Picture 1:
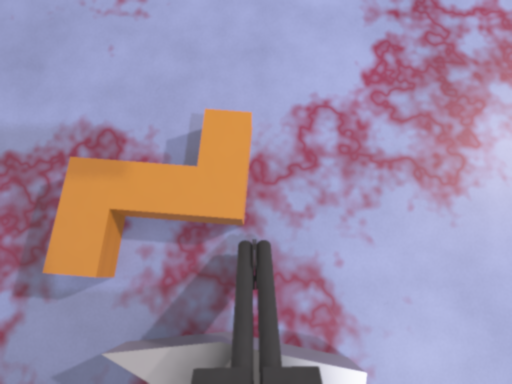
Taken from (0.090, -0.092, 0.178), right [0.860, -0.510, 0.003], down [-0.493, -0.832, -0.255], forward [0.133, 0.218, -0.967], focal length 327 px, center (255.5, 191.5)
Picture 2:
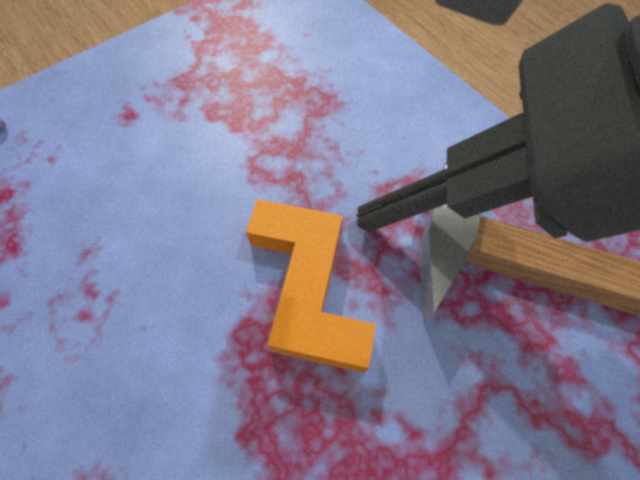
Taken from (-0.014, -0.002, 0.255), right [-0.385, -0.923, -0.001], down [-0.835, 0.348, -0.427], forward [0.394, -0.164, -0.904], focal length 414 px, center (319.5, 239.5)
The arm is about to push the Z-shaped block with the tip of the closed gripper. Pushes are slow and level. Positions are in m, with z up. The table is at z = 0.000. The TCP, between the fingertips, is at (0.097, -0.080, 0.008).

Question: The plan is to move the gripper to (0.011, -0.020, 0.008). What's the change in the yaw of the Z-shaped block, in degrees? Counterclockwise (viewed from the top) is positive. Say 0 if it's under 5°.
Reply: -21
